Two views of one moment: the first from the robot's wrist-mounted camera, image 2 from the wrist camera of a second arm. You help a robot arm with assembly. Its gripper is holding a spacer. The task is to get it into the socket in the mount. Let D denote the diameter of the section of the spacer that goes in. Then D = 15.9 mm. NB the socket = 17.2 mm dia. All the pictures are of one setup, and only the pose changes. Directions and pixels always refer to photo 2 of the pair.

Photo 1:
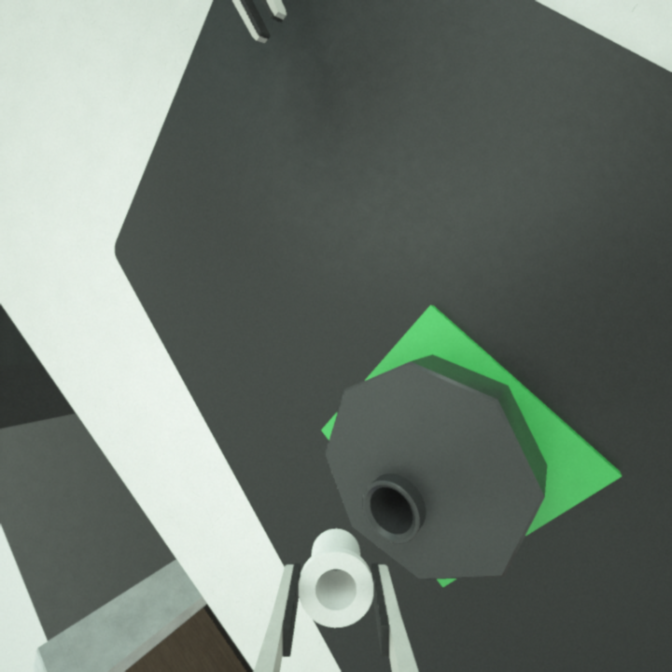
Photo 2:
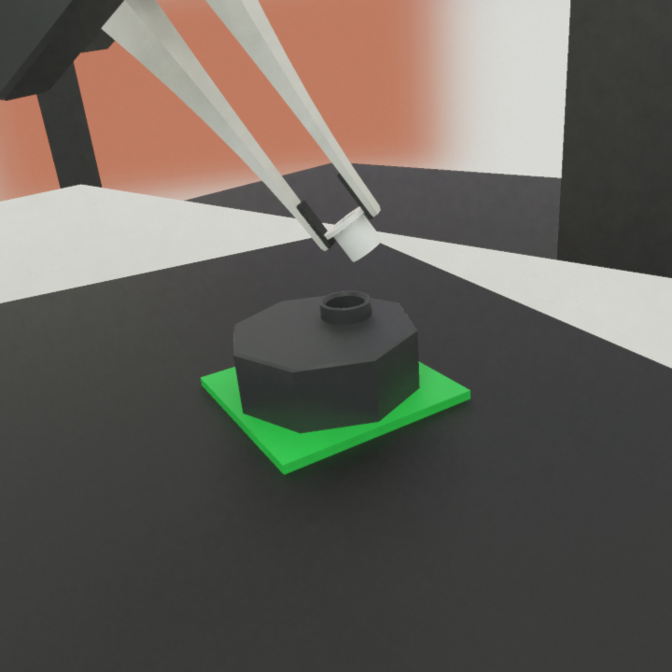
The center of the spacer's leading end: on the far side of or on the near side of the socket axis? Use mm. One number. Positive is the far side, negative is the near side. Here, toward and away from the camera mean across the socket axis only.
3.4

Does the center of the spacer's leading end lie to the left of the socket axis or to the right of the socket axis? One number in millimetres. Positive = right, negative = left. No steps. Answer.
11.3

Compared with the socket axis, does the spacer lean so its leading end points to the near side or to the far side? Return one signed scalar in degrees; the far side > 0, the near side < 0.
-8

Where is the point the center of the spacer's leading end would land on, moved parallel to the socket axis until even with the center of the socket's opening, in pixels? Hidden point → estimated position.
[370, 294]

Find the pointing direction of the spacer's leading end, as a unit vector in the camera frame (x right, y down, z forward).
[0.61, 0.76, 0.21]

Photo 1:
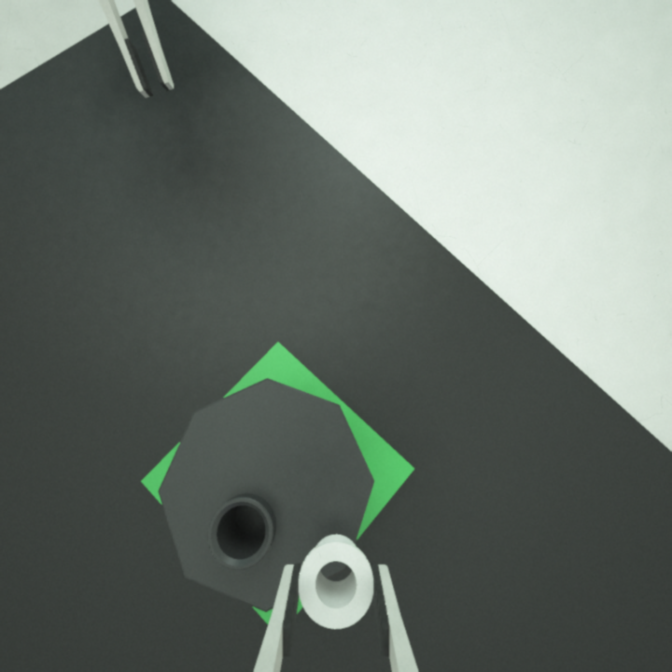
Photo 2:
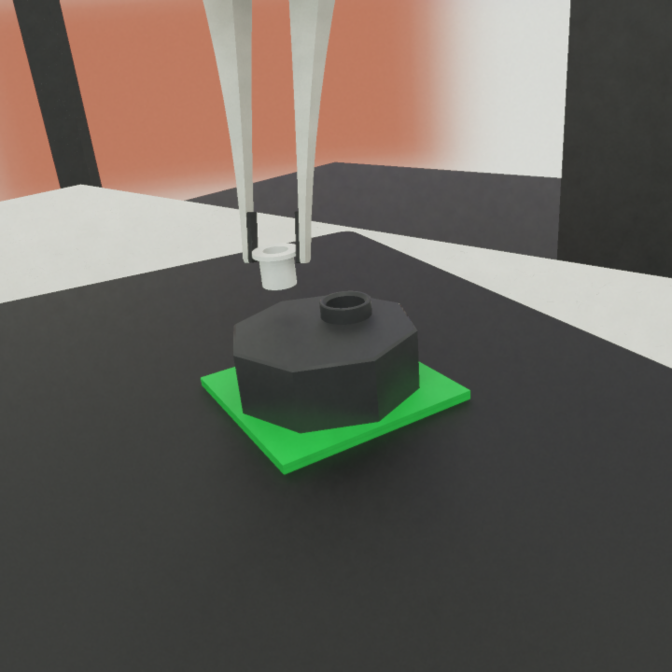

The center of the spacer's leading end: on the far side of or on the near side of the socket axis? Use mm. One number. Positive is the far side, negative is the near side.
18.7

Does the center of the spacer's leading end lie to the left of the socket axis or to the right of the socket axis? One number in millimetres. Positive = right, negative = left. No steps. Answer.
-28.5

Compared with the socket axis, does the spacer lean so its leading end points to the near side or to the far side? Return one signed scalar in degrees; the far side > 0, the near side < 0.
0

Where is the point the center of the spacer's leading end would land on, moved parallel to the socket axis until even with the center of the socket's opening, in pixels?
[280, 292]

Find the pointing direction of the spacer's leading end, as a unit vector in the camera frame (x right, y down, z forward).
[0.09, 0.91, 0.40]
